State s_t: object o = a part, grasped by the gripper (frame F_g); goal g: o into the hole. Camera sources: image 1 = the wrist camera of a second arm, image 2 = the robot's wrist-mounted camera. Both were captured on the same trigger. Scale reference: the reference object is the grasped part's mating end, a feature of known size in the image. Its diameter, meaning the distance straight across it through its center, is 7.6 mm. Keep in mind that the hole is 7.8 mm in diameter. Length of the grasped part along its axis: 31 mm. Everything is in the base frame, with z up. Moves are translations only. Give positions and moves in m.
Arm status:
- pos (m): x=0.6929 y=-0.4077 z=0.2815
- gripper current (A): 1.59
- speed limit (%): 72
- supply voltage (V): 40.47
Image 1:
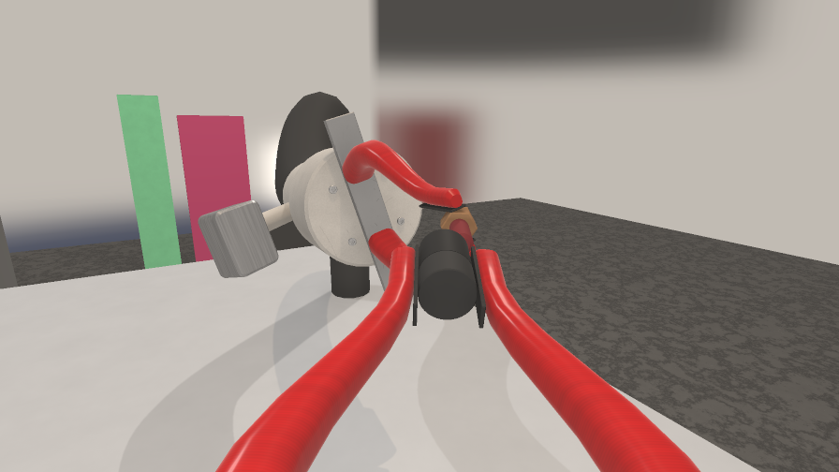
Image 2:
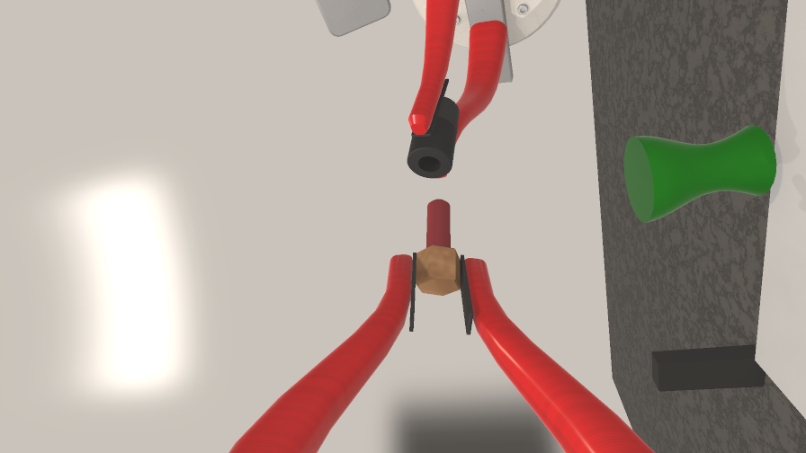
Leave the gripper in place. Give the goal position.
x=0.6929 y=-0.4077 z=0.2815
